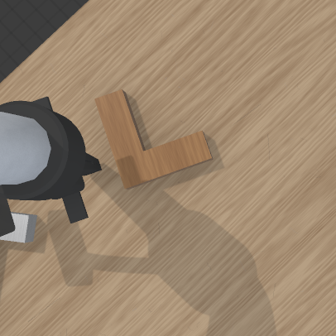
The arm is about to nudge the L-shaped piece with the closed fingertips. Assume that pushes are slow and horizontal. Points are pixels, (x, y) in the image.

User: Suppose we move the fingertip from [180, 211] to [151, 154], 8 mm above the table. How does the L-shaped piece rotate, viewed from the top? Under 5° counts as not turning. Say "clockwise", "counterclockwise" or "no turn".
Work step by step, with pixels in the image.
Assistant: In the image, it goes mostly up.
The center of mass is at [146, 145].
The push's line passes through the center of mass.
Pushing up, through the center of mass, slides it with almost no turn.
Answer: no turn
